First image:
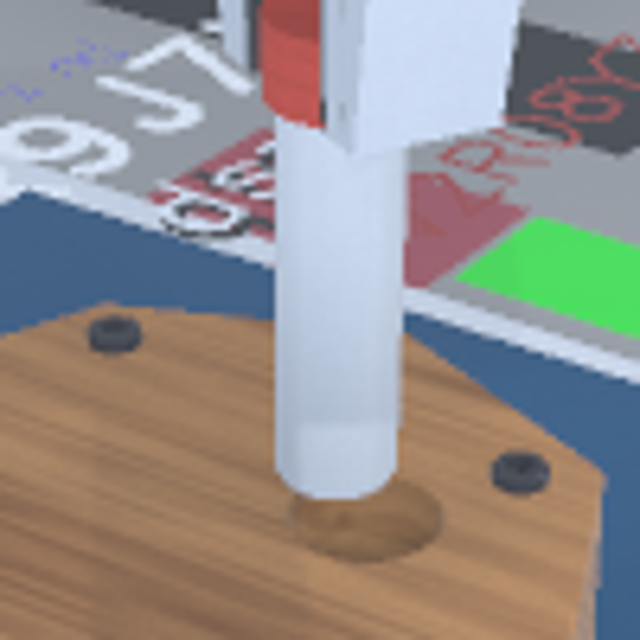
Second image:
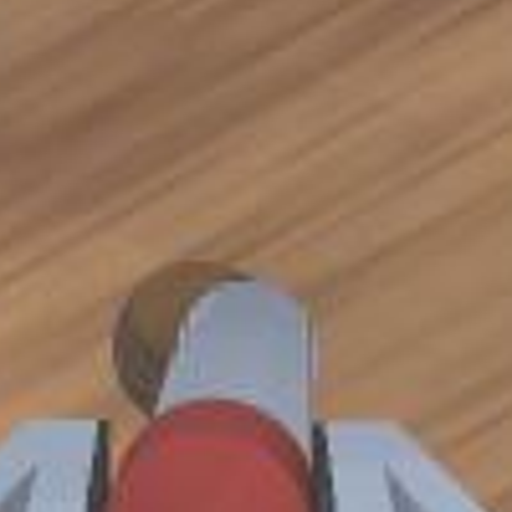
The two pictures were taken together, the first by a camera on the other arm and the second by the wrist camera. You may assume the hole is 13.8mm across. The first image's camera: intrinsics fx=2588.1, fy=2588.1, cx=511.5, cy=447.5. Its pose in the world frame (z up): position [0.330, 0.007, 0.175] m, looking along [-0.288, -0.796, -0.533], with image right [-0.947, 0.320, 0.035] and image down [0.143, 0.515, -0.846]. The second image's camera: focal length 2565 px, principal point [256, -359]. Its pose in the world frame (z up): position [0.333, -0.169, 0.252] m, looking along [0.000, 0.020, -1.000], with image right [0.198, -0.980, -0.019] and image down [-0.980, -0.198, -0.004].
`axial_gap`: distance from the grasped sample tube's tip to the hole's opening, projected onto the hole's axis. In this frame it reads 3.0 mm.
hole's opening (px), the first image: [365, 517]
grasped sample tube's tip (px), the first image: [335, 468]
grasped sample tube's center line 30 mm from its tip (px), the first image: [340, 159]
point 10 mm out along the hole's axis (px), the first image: [366, 418]
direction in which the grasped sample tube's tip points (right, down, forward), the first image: [-0.05, 0.83, 0.56]
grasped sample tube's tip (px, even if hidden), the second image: [248, 346]
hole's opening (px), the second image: [199, 347]
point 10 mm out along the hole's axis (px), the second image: [193, 383]
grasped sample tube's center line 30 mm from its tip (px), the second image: [221, 469]
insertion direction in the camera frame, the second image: [0.02, 0.00, 1.00]
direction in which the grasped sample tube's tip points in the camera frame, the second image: [0.06, 0.00, 1.00]
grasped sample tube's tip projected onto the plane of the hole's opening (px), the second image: [249, 335]
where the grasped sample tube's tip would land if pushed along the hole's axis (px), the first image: [335, 497]

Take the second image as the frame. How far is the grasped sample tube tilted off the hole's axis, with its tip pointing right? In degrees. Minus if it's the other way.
2

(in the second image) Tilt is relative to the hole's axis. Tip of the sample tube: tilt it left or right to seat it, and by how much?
Left by 2°

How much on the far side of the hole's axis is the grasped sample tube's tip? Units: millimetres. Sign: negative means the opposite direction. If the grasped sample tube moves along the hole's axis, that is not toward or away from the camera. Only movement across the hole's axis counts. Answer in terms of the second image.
-1.4

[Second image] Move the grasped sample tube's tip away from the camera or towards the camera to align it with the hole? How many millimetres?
away, 1.4 mm
